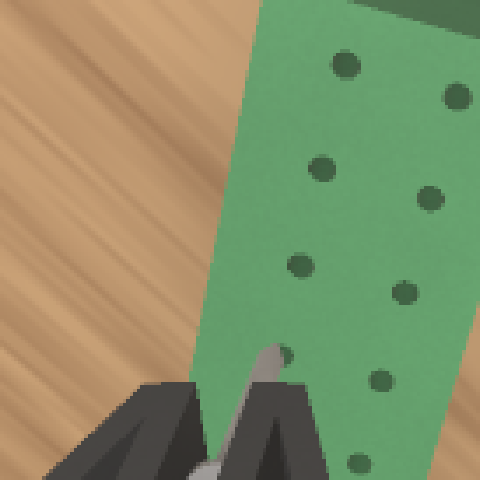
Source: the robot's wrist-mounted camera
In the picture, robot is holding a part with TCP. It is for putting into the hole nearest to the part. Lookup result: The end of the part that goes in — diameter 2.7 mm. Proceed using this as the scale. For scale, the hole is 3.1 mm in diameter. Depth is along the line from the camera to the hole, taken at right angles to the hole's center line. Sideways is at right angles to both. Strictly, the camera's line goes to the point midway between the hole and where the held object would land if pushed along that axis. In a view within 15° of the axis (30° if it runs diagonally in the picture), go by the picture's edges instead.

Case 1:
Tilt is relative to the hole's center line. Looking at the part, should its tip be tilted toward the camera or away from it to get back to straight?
toward
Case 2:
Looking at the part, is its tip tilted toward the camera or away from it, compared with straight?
away
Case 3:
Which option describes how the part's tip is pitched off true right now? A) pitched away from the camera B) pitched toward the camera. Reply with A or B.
A
